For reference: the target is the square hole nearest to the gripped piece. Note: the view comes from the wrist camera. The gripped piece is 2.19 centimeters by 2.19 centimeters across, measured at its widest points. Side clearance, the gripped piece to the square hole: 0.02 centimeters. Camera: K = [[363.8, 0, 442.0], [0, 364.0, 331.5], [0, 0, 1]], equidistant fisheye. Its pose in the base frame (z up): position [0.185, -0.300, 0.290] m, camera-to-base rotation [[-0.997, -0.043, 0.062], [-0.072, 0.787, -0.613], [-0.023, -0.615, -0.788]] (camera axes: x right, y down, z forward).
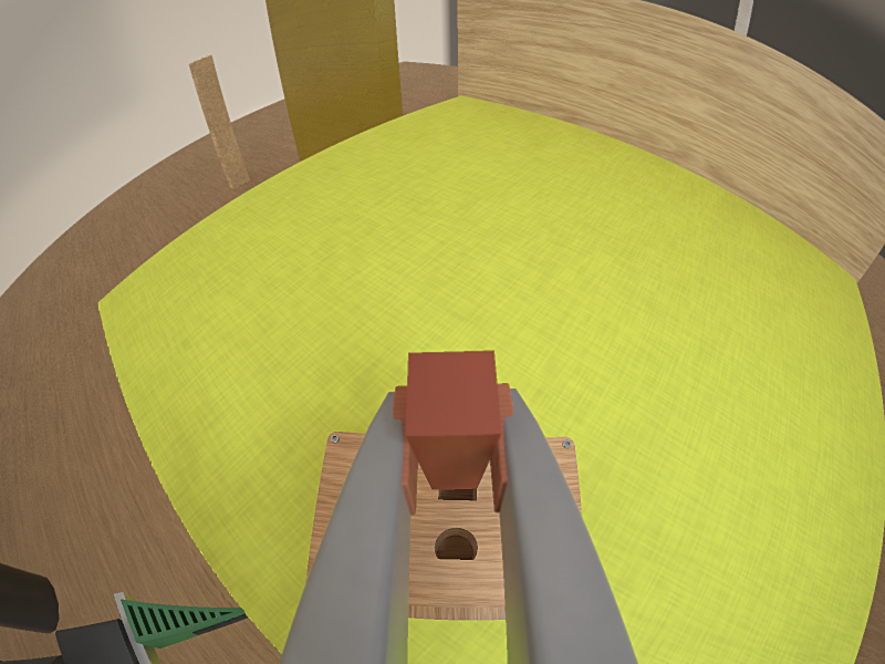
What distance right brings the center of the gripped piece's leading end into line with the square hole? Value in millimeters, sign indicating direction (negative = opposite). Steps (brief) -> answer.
Tip at [454, 467], square hole at [457, 482]
Gap along the axis ≈ 38.2 mm
Pushed straight in, it lands at [453, 485]
Its miss has a component of 4.2 px left
Scale that way ≈ 1.7 px/mm
Offset = 4.2 / 1.7 = 2.5 mm
Final answer: +2.5
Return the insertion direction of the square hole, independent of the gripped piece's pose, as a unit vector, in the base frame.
[0.00, 0.00, -1.00]
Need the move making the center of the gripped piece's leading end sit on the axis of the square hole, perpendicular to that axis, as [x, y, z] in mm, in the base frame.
[-2.3, -2.4, 0.0]
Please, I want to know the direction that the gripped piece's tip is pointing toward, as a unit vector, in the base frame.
[0.00, -0.11, -0.99]
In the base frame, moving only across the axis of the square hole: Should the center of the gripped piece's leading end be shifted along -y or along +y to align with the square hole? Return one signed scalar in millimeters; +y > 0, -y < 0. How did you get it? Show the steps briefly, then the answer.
Move right ≈ 2.5 mm, along [-1.00, -0.07, 0.00]
Move toward the bottom of the picture ≈ -2.2 mm, along [-0.07, 1.00, 0.00]
y: 2.5 × -0.07 + -2.2 × 1.0 = -2.4 mm
Final answer: -2.4
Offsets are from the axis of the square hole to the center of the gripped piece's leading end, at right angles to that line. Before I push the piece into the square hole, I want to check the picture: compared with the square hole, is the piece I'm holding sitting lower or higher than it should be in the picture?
lower
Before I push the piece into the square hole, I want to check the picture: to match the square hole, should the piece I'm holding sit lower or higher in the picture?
higher
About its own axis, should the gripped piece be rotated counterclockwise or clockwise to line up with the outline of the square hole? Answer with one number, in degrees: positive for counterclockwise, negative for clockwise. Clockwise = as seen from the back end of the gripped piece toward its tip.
-3
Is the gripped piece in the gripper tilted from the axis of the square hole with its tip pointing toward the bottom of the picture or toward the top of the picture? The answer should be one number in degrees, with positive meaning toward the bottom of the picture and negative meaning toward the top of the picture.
-6
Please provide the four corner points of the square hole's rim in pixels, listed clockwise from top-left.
[439, 464], [476, 464], [476, 500], [438, 499]
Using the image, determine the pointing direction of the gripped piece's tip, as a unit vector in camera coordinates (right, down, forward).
[0.03, 0.53, 0.85]
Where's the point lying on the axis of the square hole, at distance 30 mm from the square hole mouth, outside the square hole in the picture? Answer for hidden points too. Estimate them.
[458, 468]
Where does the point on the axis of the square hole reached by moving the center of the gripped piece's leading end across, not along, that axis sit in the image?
[459, 463]
